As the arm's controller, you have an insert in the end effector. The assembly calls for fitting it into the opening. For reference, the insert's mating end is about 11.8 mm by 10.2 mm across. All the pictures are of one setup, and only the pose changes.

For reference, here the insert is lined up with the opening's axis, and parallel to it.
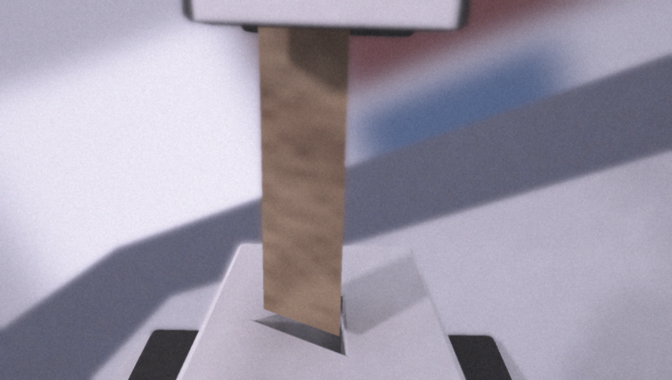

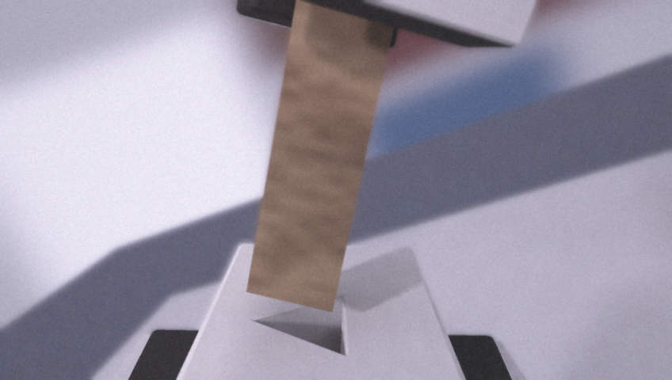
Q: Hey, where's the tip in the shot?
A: (293, 291)

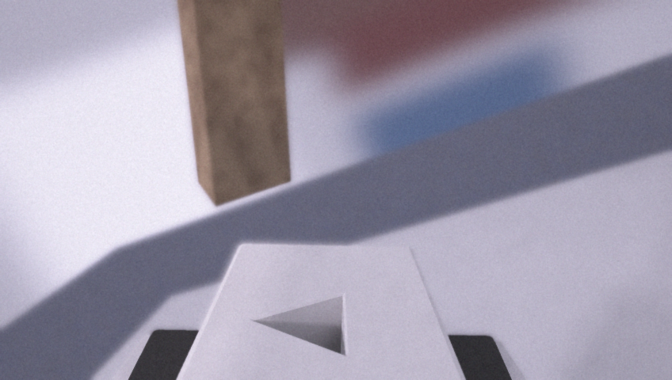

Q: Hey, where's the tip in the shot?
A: (235, 189)

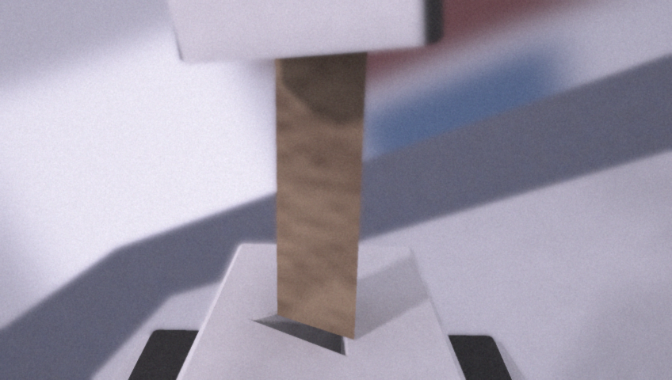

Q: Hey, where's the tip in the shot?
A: (326, 314)

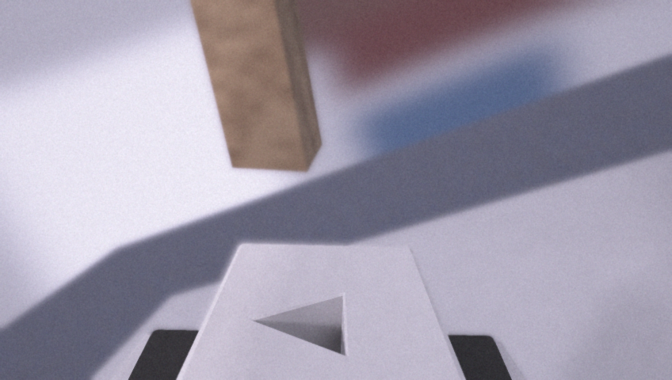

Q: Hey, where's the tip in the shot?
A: (287, 160)

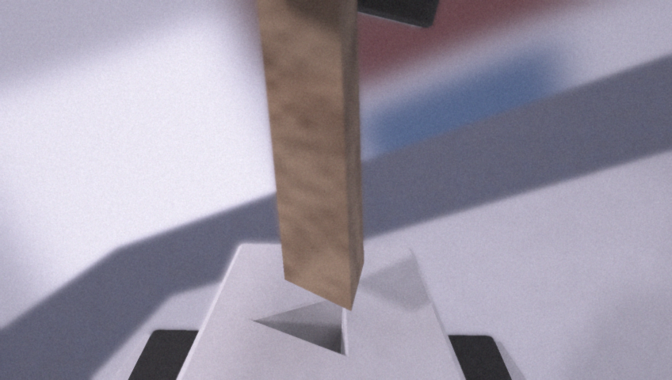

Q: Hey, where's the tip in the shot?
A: (333, 282)

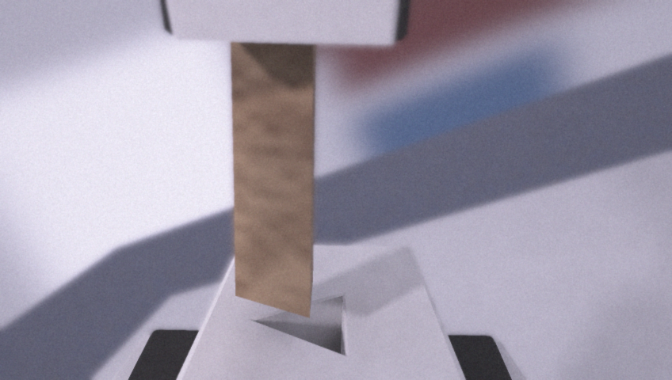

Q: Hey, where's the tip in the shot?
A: (286, 296)

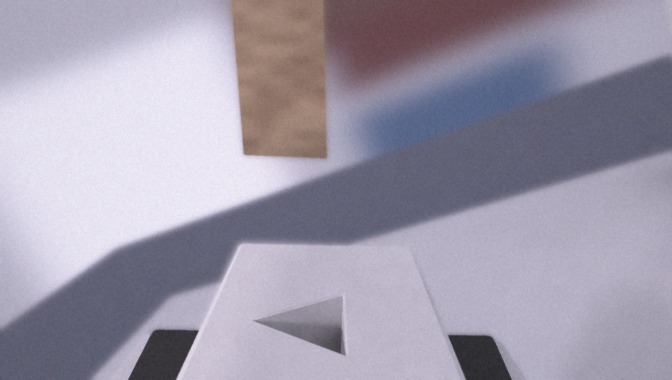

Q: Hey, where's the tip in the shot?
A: (293, 151)
